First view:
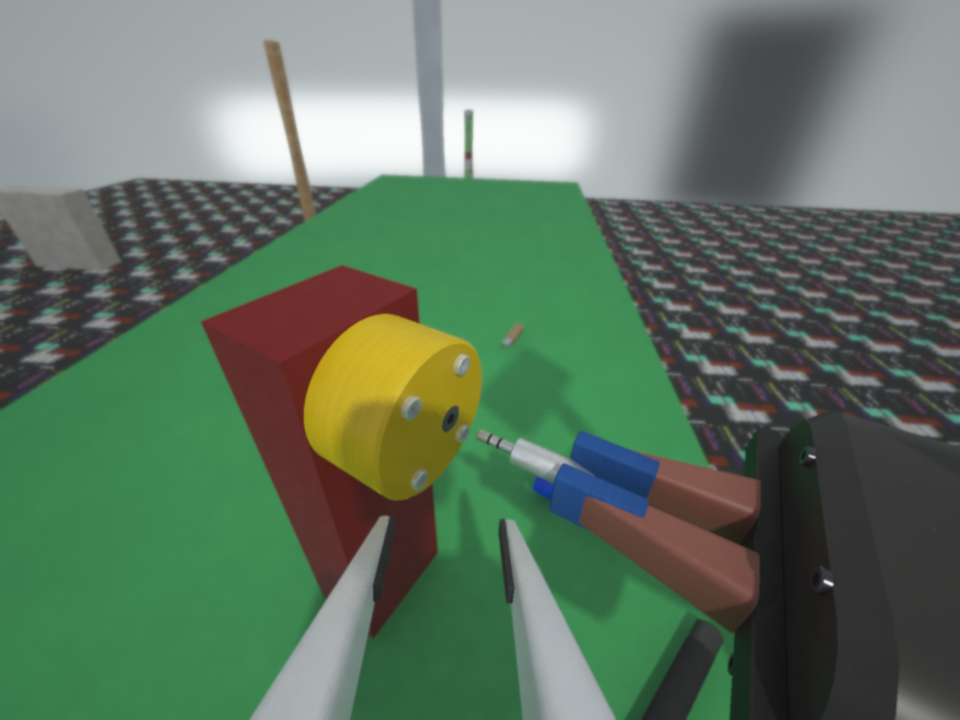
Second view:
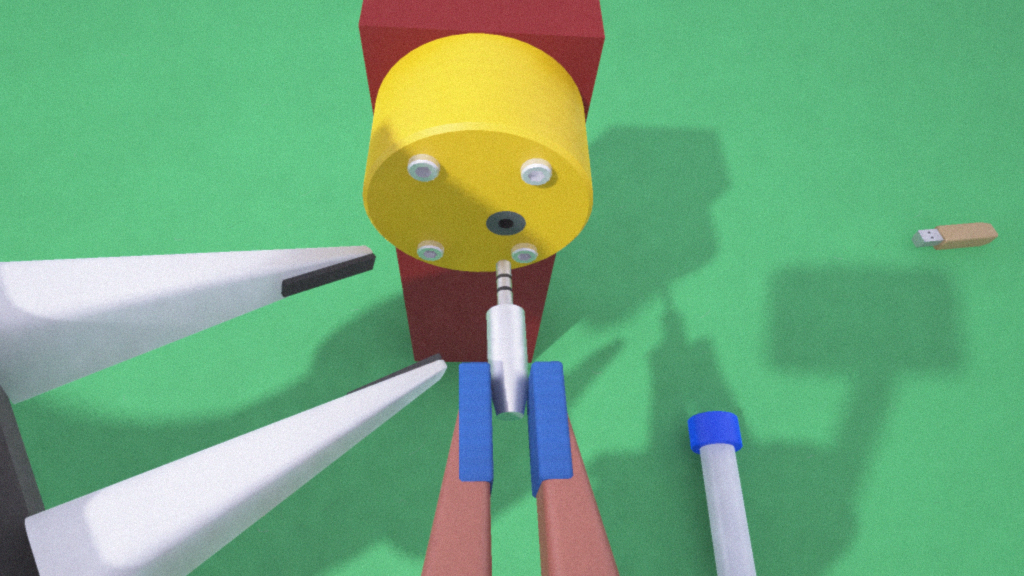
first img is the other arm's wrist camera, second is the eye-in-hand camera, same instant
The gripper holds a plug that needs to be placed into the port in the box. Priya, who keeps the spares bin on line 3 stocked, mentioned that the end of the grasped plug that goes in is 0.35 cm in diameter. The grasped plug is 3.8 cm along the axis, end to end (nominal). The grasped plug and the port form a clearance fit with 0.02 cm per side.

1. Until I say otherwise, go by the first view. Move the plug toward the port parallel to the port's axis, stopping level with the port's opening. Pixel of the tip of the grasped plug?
(449, 420)
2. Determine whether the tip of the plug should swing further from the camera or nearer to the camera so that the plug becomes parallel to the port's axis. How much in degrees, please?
0.9° further
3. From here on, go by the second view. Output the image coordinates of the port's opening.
(505, 223)
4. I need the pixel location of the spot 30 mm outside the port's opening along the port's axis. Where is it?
(507, 330)
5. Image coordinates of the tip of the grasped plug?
(503, 262)
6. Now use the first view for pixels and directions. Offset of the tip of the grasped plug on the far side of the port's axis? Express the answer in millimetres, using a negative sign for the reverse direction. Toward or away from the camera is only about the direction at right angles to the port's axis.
-0.3
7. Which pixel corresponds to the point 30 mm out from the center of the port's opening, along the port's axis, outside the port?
(529, 456)
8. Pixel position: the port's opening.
(450, 418)
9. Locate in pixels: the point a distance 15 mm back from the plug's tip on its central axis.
(519, 452)
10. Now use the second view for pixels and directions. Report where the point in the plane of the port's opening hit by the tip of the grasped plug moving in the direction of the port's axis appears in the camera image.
(503, 223)
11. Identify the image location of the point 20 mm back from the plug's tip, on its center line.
(506, 337)
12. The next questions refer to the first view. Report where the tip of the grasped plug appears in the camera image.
(478, 434)
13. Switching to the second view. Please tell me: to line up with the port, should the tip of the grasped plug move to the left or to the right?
right
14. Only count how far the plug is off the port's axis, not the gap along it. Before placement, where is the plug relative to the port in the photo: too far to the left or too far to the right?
It's too far to the left.
